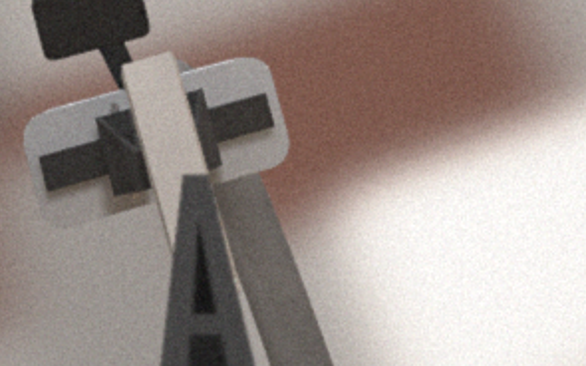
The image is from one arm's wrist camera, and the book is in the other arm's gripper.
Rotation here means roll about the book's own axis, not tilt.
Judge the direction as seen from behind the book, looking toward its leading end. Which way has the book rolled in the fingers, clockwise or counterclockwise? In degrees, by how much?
Clockwise, 1.3°
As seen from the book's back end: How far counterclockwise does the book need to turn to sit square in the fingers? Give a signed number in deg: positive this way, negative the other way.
1.3
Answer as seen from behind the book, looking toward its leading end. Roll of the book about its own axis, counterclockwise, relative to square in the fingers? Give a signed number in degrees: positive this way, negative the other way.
-1.3
